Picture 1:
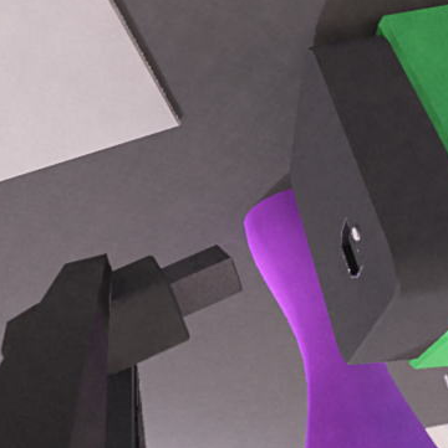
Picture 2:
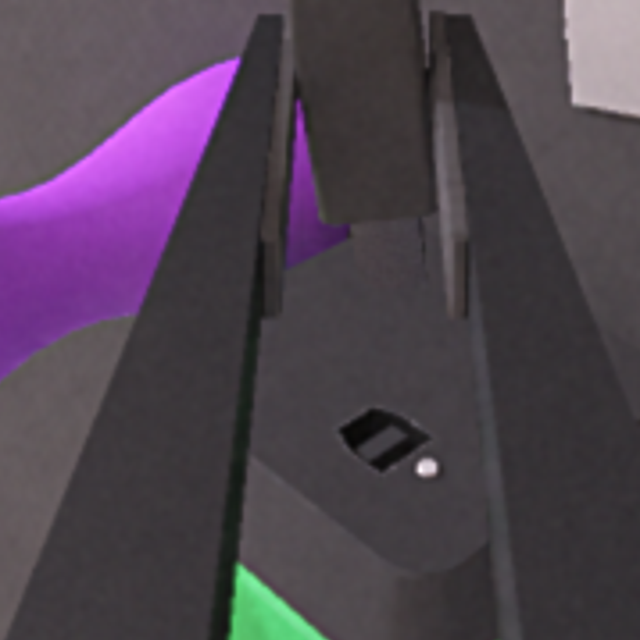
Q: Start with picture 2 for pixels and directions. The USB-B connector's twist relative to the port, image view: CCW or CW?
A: CCW
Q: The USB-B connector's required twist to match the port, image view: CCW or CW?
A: CW
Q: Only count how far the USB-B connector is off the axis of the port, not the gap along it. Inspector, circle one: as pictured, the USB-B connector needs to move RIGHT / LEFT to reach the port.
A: Right
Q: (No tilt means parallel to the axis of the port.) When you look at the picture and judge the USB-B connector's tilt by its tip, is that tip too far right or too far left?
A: The tip is too far right.
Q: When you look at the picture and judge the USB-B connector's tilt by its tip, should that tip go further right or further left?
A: The tip should go further left.
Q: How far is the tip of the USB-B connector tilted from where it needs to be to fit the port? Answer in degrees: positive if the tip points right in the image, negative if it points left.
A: +10.6°
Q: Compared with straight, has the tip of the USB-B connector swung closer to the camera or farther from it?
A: farther
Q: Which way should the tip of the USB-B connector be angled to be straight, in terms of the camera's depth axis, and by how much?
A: Toward the camera, 15.1°
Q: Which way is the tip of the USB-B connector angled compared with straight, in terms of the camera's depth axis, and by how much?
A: Away from the camera, 15.1°
